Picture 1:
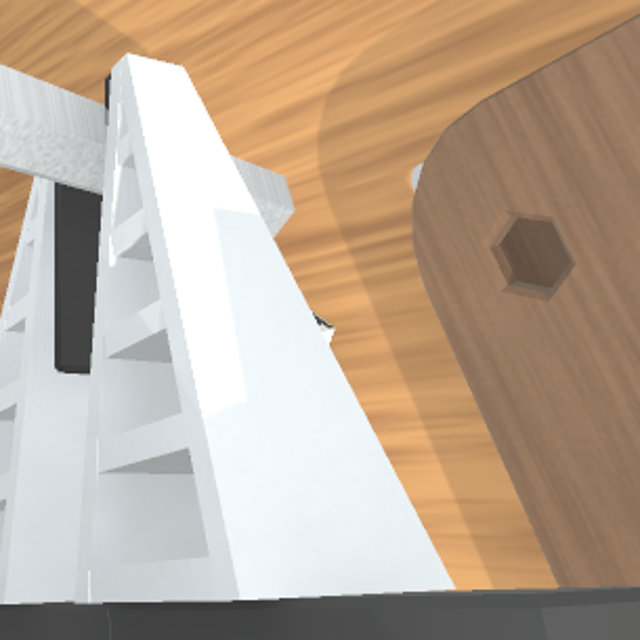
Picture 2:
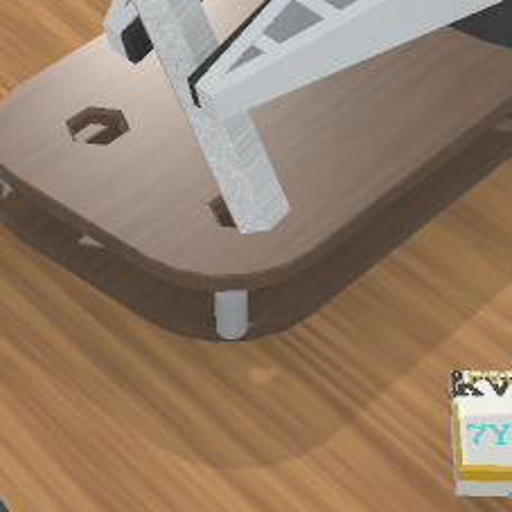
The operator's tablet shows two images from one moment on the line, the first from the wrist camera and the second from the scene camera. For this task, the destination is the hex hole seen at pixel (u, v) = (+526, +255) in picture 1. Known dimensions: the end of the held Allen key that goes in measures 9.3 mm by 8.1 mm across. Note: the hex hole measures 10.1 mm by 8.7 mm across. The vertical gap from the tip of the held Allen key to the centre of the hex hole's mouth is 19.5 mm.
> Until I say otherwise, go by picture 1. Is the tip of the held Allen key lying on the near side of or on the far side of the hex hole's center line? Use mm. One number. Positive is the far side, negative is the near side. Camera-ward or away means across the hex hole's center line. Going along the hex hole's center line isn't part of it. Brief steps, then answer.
Picture 1: tip at (265, 205), hex hole at (526, 255)
Picture 2: tip at (262, 216), hex hole at (242, 208)
Let g be the gap along the axis, d the offset away from picture 1's camera, and s the offset downward in picture 1
s ≈ -13.2 mm
In picture 1 it looks 26.6 mm out along the axis: 0.47 g + 0.88 d + 0.1 s = 26.6
In picture 2 it looks -1.3 mm out along the axis: 0.76 g - 0.51 d + 0.4 s = -1.3
Solving: g = 19.5 mm, d = 21.3 mm
=> 21.3
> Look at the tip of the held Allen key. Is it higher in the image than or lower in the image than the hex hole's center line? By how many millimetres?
higher, 13.2 mm
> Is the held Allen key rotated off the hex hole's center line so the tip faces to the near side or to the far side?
far side
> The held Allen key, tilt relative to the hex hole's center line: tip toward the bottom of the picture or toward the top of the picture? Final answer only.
down
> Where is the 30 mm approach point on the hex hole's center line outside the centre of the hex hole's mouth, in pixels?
(384, 300)
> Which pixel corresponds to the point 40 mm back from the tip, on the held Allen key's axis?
(53, 135)
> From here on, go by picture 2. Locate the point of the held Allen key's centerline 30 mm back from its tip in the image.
(190, 55)
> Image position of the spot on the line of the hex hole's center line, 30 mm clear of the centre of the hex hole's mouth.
(241, 60)
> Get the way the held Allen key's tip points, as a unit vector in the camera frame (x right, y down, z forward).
[0.37, 0.75, 0.55]
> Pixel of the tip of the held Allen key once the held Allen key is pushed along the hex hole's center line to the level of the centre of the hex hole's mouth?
(262, 312)
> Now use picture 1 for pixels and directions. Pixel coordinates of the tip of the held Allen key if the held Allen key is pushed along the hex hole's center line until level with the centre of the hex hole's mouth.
(356, 189)
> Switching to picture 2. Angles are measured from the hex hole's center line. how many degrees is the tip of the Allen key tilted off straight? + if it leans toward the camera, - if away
+3°
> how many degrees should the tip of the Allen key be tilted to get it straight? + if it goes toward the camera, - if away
-3°
